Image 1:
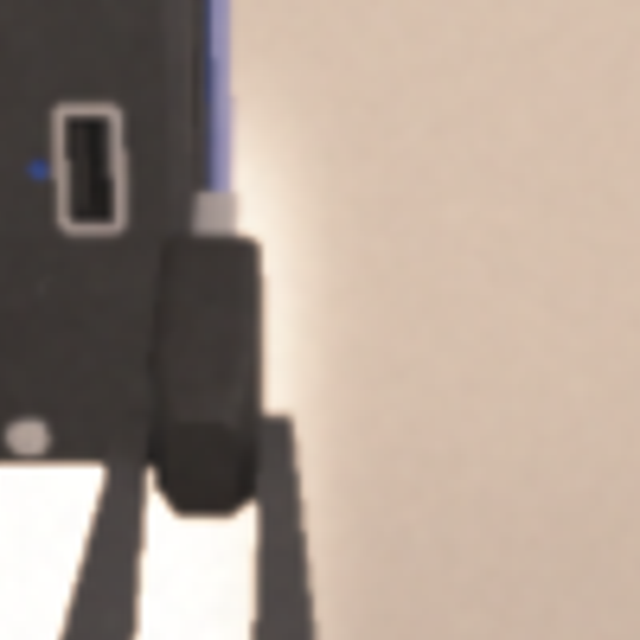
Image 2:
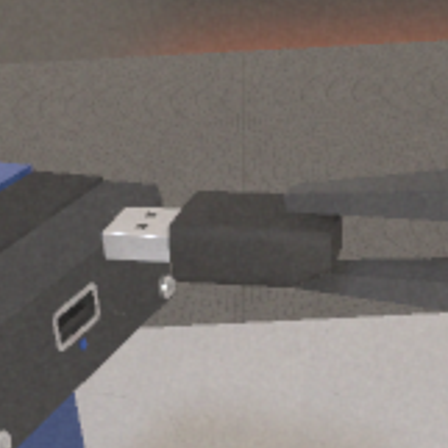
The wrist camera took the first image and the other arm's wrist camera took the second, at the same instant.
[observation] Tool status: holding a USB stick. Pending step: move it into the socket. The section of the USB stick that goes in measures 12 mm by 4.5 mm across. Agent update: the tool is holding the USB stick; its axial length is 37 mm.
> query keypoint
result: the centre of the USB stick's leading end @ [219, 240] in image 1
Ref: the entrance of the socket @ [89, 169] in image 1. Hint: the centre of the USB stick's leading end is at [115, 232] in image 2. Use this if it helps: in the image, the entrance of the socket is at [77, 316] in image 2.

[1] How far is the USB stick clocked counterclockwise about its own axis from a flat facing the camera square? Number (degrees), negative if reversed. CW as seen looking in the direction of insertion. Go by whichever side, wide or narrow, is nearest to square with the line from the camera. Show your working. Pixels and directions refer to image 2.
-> Across its tip, its midline runs from [113, 219] to [117, 245]
Square to the camera, that would run from [115, 218] to [115, 246]
So it's rolled about 22° counterclockwise
So: 22
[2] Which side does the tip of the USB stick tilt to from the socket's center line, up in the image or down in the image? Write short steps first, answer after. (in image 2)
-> Tip at [115, 232]
30 mm back along its center line: [293, 240]
If it were straight, that would be at [286, 250]
The difference has a component of 12.2 px up in the image
At about 6.55 px/mm, that's 12.2 / 6.55 = 1.9 mm
Its rear end leans asin(1.9 / 30) = 4° that way, so its tip points down in the image
So: Down
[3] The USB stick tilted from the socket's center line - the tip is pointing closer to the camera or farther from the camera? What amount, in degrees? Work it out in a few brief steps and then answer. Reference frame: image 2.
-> Tip at [115, 232]
30 mm back along its center line: [293, 240]
If it were straight, that would be at [286, 250]
The difference has a component of 8.0 px farther from the camera
At about 2.09 px/mm, that's 8.0 / 2.09 = 3.8 mm
Its rear end leans asin(3.8 / 30) = 7° that way, so its tip points closer to the camera
So: 7° closer
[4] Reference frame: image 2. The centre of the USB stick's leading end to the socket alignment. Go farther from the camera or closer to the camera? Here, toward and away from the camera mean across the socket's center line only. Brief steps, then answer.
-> Image 2: tip at [115, 232], socket at [77, 316]
Image 1: tip at [219, 240], socket at [89, 169]
Let g be the gap along the axis, d the offset away from image 2's camera, and s the offset downward in image 2
s ≈ -14.6 mm
In image 2 it looks 4.8 mm out along the axis: 0.86 g + 0.5 d + 0.02 s = 4.8
In image 1 it looks 3.6 mm out along the axis: 0.41 g + 0.9 d - 0.16 s = 3.6
Solving: g = 6.9 mm, d = -1.8 mm
So: Farther
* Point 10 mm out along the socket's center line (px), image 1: [79, 208]
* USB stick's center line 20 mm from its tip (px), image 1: [210, 357]
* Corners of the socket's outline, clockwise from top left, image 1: [63, 114], [111, 114], [115, 223], [69, 223]
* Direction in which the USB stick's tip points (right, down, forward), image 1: [0.00, -0.47, 0.88]
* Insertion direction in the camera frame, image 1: [0.00, -0.34, 0.94]
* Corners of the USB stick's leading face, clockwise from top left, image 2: [125, 206], [128, 231], [104, 259], [100, 232]
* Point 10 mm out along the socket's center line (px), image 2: [128, 323]
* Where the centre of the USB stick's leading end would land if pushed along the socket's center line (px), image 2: [78, 228]
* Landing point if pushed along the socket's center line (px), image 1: [222, 212]
